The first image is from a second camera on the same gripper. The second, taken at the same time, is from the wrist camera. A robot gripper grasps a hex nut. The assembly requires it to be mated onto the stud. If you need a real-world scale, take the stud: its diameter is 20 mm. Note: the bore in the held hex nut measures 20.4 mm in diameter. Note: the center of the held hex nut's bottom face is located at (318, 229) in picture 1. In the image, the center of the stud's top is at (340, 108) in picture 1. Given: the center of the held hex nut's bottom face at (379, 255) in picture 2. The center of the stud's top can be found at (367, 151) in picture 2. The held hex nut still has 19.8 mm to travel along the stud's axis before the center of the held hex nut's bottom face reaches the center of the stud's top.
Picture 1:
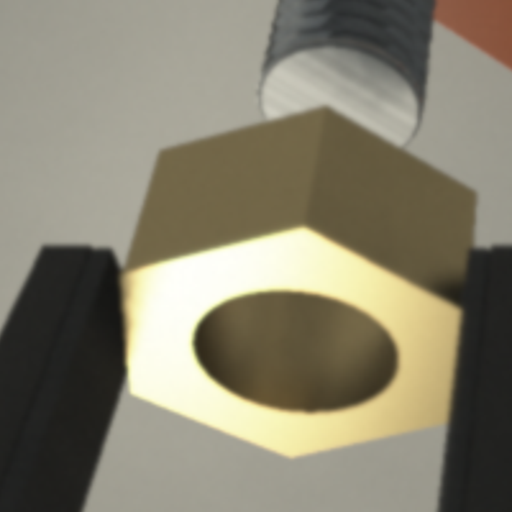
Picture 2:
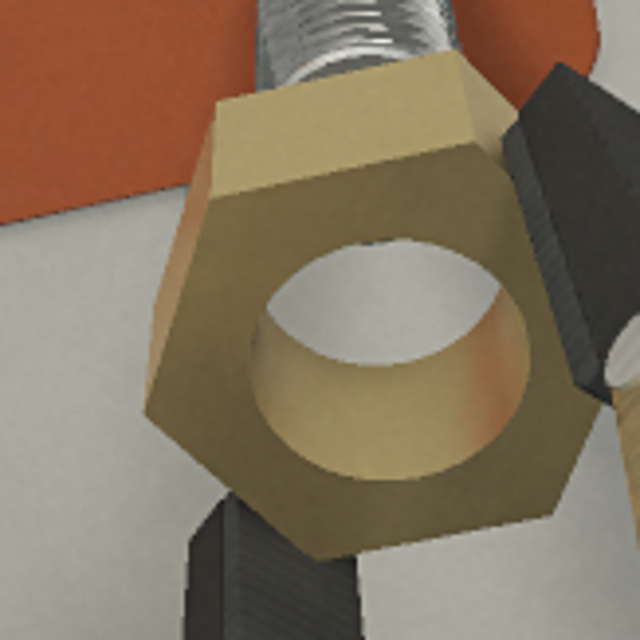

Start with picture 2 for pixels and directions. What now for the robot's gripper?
It's lined up and straight, so slide it straight on.
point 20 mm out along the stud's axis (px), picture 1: (318, 231)
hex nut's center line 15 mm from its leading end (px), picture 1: (299, 339)
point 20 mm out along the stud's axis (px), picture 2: (378, 257)
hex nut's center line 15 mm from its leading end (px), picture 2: (388, 350)
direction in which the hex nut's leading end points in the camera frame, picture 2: [0.00, -0.52, 0.86]
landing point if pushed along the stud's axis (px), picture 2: (368, 150)
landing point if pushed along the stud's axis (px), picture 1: (339, 107)
